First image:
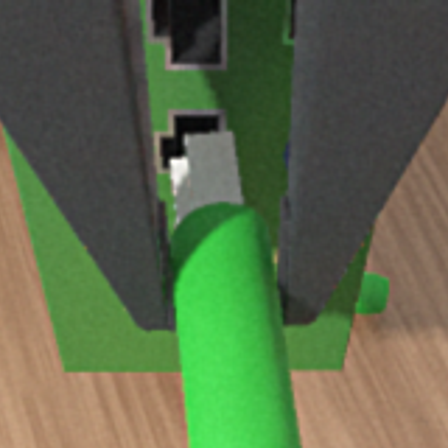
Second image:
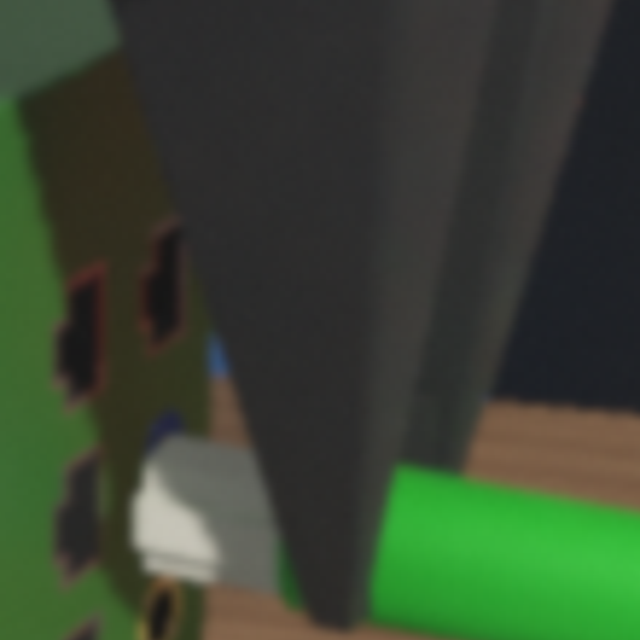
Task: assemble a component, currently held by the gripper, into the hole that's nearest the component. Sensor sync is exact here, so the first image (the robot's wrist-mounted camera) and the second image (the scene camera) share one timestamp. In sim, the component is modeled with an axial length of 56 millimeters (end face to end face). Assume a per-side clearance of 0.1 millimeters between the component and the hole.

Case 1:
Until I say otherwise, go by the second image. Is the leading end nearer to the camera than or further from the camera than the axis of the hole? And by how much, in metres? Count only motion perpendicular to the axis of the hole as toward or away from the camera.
further, 0.0006 m
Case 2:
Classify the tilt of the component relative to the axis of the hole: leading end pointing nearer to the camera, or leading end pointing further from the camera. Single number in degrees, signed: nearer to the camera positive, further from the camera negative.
+4.2
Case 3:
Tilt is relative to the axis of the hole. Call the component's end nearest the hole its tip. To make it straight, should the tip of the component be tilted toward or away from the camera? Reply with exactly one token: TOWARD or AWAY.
AWAY
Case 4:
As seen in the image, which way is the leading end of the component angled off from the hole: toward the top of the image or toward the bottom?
bottom
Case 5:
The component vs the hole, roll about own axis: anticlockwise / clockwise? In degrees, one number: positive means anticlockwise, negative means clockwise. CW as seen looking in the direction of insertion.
+2.2
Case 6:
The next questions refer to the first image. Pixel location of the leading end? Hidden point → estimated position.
(210, 171)
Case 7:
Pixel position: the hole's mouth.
(197, 153)
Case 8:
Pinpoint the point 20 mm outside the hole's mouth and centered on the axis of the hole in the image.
(198, 253)
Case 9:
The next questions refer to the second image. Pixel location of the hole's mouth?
(82, 515)
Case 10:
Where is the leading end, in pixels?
(155, 500)
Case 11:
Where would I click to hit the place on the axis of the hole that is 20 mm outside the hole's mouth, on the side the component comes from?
(267, 559)
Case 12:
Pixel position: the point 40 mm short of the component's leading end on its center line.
(545, 578)
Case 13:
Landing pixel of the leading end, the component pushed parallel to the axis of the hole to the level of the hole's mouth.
(91, 486)
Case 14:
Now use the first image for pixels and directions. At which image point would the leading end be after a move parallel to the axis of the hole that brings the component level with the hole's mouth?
(209, 137)
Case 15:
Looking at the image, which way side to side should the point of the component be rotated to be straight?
Right
